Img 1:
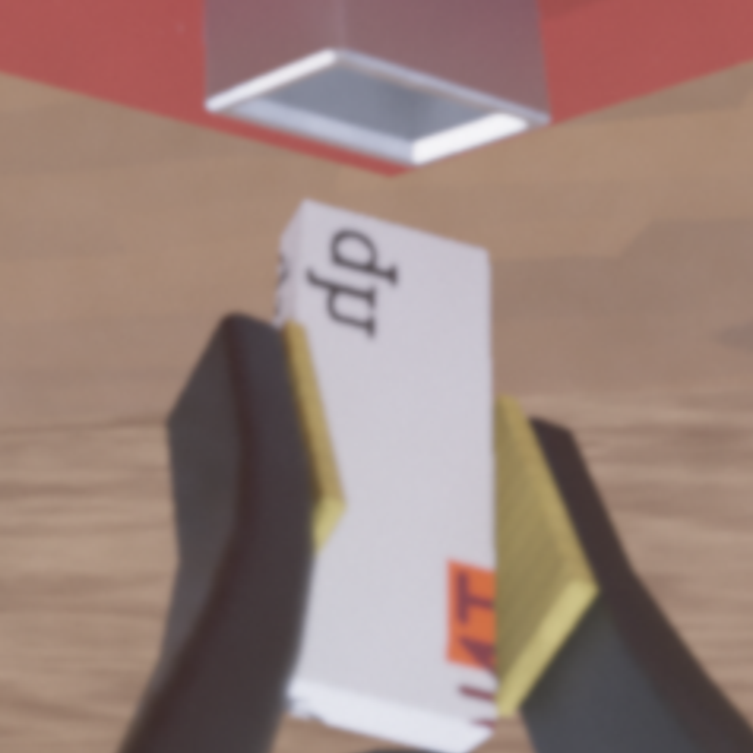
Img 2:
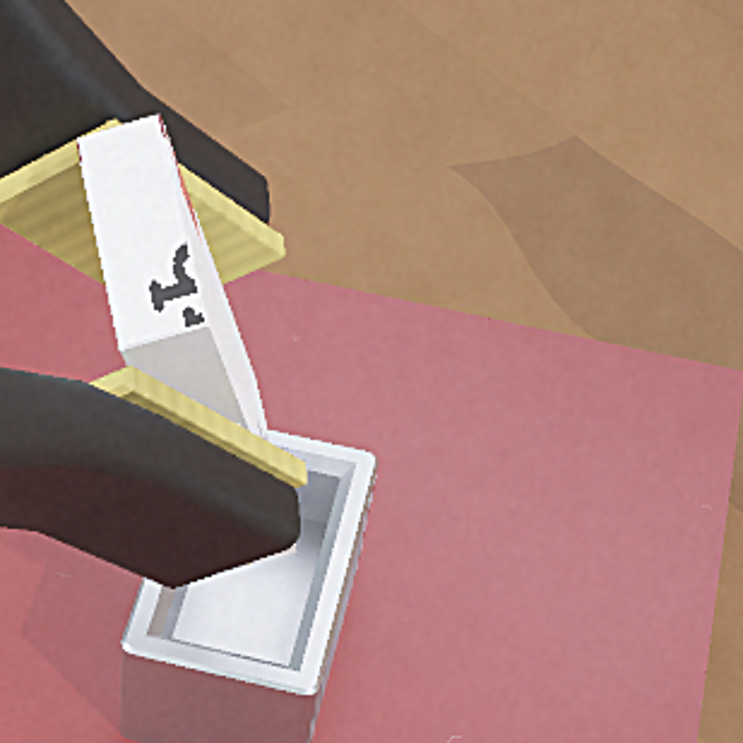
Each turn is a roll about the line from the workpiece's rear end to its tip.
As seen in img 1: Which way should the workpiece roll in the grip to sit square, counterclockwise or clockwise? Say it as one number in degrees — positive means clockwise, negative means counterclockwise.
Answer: 7
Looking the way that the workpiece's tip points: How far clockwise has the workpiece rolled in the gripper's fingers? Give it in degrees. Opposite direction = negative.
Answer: -7
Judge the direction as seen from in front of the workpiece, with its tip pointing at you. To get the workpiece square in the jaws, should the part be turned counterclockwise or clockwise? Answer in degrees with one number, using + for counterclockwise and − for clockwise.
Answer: 7
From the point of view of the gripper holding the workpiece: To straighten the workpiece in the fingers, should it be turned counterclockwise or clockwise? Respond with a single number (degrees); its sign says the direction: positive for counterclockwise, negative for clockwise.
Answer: -7
